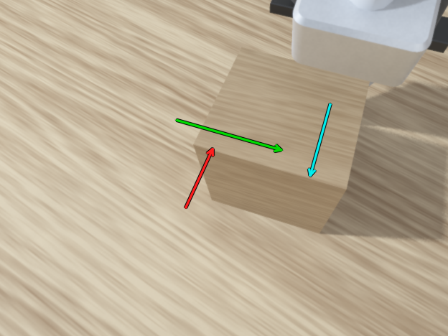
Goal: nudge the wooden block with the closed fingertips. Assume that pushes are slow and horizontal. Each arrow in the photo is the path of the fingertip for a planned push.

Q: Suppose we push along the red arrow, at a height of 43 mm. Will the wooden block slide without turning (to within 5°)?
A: No.

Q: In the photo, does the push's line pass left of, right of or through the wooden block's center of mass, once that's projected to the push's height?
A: Left of it

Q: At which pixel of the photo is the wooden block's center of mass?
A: (282, 146)

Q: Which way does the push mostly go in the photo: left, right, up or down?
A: up

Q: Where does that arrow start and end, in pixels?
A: From (185, 207) to (212, 149)
